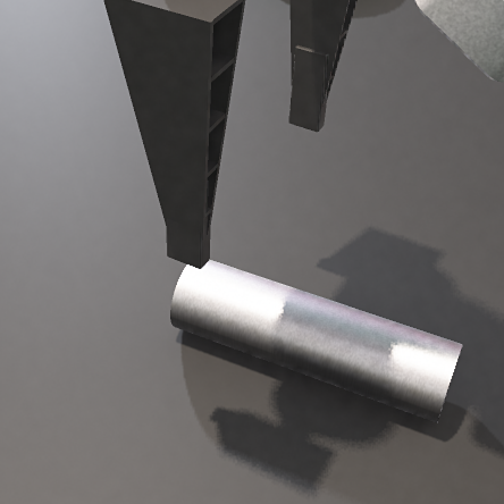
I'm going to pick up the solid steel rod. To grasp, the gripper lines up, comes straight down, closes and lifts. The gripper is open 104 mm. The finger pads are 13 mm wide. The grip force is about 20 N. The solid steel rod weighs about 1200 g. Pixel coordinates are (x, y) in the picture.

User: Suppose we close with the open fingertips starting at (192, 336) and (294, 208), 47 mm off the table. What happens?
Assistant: The fingers miss it, and close on air.
